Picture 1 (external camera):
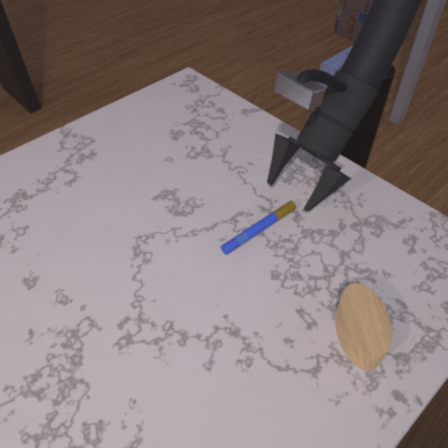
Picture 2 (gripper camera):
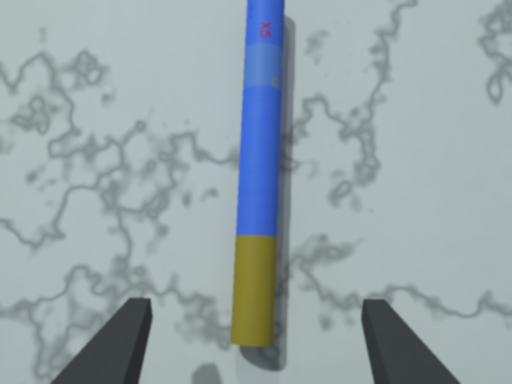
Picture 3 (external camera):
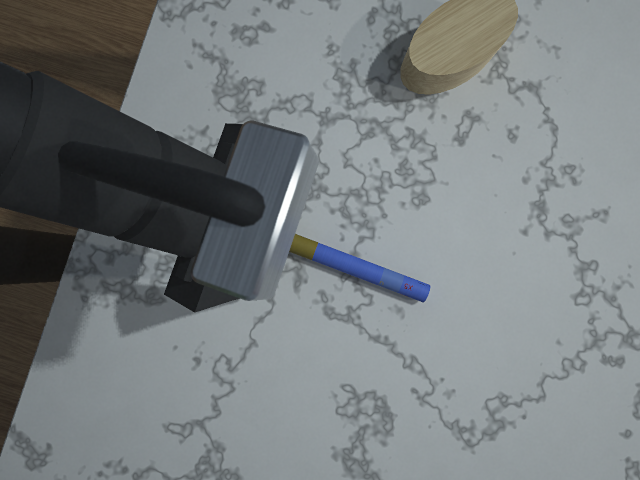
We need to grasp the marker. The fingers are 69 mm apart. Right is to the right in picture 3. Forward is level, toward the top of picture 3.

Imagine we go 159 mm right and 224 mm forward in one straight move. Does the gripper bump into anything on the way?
Yes
